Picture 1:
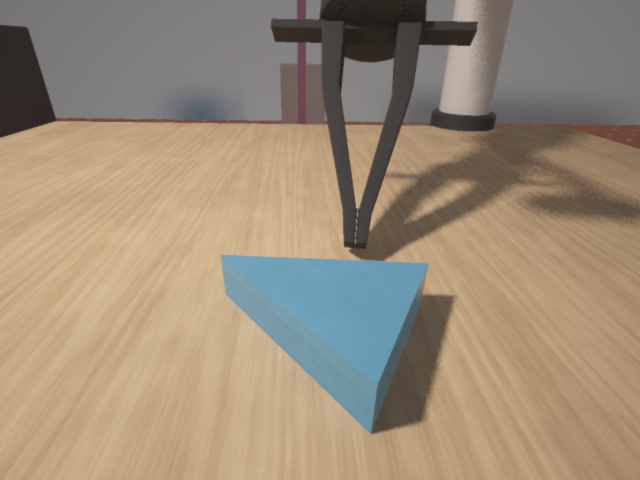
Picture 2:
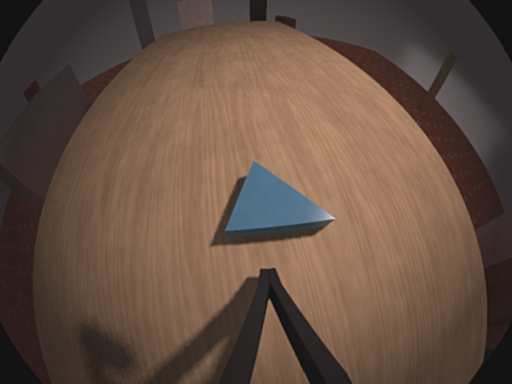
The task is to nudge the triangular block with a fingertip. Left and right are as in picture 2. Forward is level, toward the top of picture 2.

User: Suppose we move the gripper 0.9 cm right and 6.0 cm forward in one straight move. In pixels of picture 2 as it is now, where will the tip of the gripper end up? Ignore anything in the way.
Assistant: (276, 204)

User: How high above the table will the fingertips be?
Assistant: 0.8 cm

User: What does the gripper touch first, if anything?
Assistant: The triangular block

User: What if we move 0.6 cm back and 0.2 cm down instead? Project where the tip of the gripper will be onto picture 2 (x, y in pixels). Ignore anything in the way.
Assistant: (267, 283)
